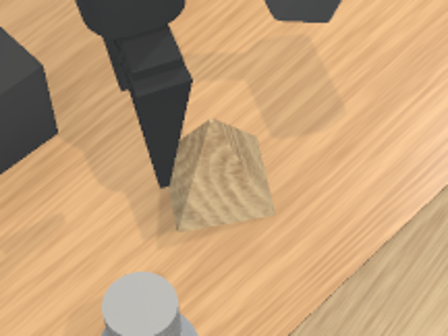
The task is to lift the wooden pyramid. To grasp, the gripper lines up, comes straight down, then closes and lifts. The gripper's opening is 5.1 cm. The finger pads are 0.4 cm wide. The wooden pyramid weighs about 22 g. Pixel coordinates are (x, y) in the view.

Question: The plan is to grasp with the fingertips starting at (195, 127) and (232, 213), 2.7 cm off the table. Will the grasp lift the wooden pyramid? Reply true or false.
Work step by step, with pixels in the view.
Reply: Way in: clear.
The fingers overlap it by 2.0 cm from their tips.
Width at the pads: 2.2 cm
Once gripped, the pads press on it about 25° from head-on.
Weight: about 22 g
Center of mass: (216, 167), 0.4 cm horizontally from the middle of where it's gripped
The pads can hold that.
Answer: true
